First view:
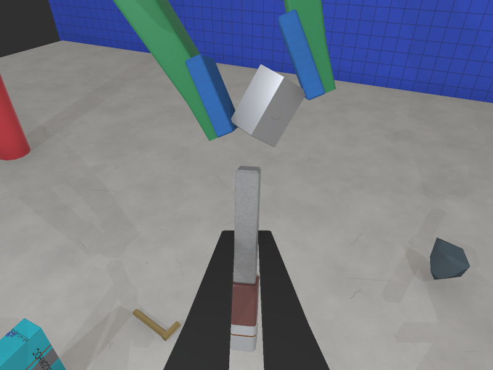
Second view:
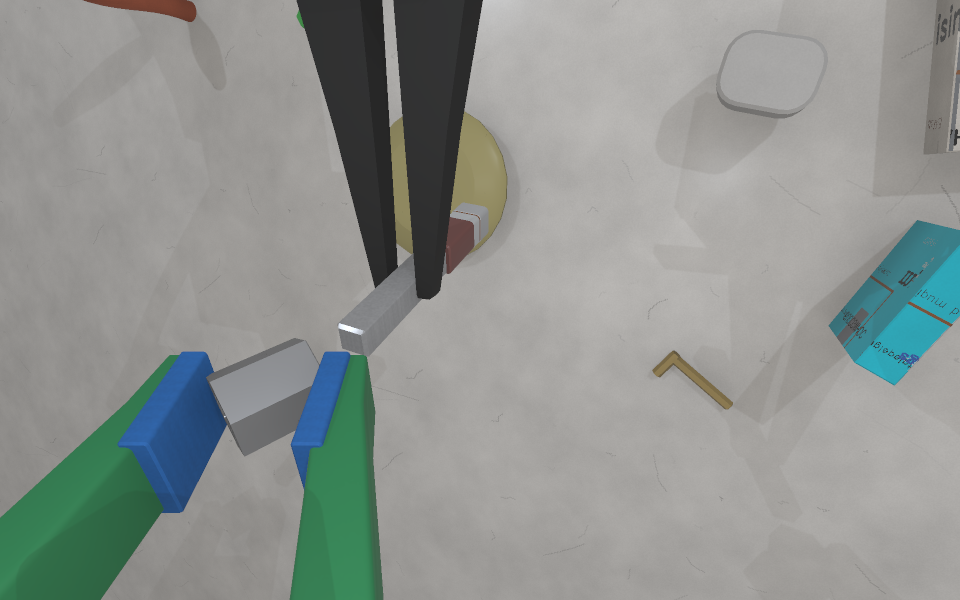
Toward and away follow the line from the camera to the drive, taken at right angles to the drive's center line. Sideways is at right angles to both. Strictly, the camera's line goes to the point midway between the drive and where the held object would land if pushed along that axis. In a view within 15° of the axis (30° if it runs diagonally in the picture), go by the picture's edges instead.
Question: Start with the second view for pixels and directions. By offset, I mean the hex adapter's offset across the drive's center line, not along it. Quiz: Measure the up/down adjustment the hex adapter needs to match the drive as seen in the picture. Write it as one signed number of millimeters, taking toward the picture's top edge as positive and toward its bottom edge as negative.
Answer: -1.1 mm

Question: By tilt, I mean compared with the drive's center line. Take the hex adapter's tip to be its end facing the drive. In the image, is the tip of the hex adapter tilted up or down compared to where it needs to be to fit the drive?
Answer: down

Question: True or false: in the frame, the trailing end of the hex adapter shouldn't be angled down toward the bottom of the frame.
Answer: False

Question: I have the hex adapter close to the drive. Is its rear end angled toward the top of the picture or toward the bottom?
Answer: Top

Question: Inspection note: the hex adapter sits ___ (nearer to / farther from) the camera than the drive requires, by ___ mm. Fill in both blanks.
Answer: Farther from, 1.1 mm

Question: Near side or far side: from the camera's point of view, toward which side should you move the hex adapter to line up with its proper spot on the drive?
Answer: Near side

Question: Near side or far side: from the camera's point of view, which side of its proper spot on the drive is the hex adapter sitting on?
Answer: Far side

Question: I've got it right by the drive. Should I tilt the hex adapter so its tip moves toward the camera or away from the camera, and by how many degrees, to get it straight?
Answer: Tip away from the camera, 20°
